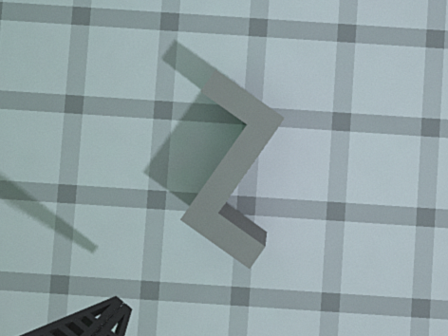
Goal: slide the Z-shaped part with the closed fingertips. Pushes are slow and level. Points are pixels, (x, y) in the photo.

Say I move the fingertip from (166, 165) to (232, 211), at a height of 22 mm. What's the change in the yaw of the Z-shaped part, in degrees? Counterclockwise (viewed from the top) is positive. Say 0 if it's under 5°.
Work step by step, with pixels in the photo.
In the photo, it goes mostly right.
The center of mass is at (235, 166).
The push's line passes below the center of mass.
Pushing right, below the center of mass, turns it counterclockwise.
Answer: 31
